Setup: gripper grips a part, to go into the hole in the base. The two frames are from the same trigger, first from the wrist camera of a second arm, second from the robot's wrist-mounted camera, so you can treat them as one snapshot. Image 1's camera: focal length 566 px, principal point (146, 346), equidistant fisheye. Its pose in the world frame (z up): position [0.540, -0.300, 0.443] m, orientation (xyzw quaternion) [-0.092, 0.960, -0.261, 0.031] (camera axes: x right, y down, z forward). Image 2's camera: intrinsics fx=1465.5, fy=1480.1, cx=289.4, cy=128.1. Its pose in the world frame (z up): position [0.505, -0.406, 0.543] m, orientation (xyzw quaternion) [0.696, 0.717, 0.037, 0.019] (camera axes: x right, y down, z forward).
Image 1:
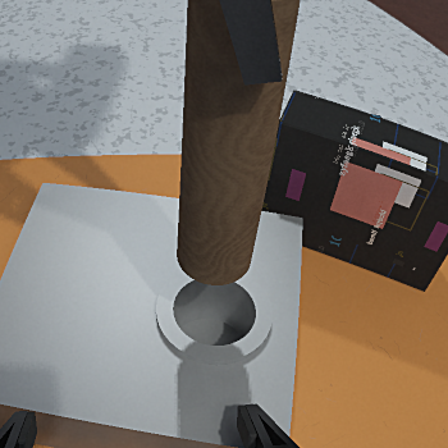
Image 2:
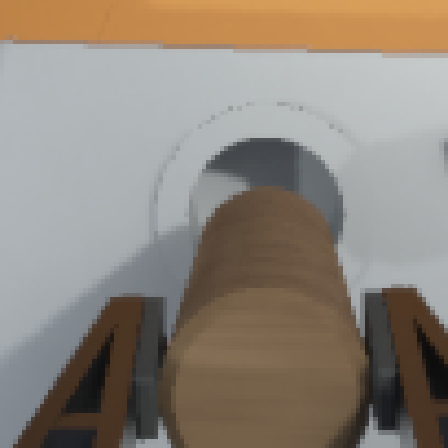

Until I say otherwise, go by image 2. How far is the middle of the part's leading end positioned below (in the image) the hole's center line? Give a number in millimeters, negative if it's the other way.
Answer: 3

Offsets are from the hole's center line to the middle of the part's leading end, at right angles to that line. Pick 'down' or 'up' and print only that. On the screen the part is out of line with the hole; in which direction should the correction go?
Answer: up

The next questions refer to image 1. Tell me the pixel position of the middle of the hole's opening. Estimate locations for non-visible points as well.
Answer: (214, 309)

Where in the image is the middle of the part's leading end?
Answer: (213, 259)

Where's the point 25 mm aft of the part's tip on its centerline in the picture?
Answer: (221, 195)

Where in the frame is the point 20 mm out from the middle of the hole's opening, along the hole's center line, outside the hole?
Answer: (220, 271)

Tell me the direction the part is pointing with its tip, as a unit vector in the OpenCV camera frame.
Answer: [0.01, 0.52, 0.86]

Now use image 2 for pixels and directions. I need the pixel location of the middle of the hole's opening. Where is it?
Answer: (265, 215)

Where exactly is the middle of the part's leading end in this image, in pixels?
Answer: (266, 253)

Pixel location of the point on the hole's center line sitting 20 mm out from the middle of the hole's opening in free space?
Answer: (266, 232)

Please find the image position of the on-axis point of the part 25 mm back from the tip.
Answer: (266, 284)

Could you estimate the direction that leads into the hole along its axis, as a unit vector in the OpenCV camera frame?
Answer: [-0.02, -0.08, 1.00]

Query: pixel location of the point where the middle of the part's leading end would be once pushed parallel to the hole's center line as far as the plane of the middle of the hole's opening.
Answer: (265, 229)

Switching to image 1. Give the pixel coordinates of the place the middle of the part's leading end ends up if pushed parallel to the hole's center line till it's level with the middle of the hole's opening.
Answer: (206, 308)
